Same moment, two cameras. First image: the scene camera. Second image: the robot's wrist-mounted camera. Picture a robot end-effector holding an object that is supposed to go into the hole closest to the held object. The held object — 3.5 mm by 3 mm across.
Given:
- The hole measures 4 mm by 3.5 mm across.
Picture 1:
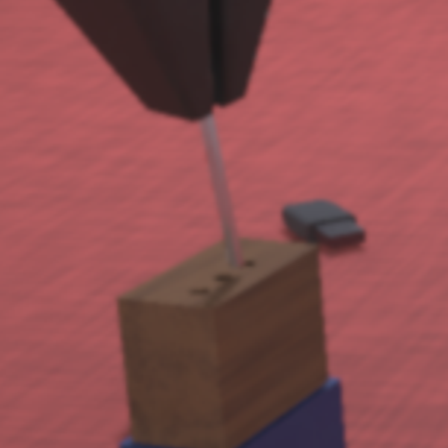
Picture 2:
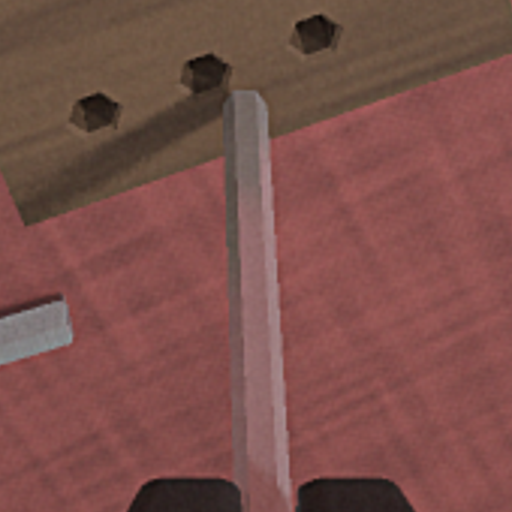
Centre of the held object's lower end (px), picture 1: (236, 264)
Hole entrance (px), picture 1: (223, 277)
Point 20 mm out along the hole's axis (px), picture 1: (214, 187)
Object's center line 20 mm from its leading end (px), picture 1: (219, 181)
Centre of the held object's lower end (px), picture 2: (244, 103)
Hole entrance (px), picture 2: (204, 77)
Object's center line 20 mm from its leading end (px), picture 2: (254, 322)
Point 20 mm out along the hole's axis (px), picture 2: (259, 274)
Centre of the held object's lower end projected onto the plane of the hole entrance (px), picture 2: (238, 84)
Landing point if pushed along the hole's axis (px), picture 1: (237, 274)
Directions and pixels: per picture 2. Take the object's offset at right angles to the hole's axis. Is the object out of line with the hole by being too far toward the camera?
No
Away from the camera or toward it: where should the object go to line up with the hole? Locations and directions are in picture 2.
Toward it
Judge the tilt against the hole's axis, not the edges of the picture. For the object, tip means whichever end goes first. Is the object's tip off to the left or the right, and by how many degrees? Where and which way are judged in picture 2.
The right, 10°
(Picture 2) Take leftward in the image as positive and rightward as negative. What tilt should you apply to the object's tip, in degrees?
10°
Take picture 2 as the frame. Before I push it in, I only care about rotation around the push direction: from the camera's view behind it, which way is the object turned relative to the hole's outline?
Clockwise
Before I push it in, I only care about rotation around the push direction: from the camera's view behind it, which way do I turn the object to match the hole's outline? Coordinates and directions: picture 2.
Counterclockwise
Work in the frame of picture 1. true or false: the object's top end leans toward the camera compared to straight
true
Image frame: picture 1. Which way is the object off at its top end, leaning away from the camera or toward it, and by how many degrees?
Toward the camera, 9°
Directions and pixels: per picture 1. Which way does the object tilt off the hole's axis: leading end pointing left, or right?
Right
